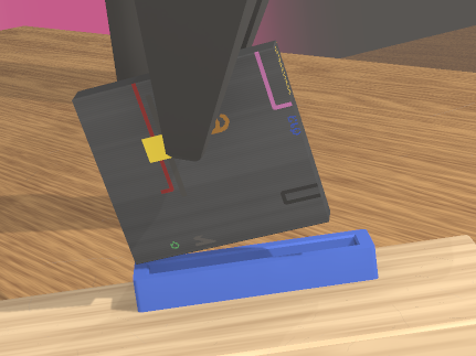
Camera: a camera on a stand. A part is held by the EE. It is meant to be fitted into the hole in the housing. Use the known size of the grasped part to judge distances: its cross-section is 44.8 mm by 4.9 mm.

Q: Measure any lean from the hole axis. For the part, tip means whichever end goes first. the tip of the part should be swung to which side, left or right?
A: left
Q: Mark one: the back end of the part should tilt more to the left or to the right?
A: right
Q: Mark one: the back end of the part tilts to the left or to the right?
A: left
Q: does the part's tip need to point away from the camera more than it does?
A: no
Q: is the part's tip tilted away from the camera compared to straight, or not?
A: yes
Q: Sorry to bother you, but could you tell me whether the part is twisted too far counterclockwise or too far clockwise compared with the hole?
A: Clockwise
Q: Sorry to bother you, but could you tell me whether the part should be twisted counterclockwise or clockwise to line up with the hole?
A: Counterclockwise
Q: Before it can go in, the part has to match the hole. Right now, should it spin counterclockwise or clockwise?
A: counterclockwise
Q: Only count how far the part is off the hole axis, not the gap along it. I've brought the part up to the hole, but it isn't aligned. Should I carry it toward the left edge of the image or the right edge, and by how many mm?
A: The right edge, 4 mm
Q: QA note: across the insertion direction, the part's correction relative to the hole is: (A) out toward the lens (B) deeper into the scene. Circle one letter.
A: B
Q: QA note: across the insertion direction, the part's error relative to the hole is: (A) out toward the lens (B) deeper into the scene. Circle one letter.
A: A
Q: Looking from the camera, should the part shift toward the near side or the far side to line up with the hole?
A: Far side
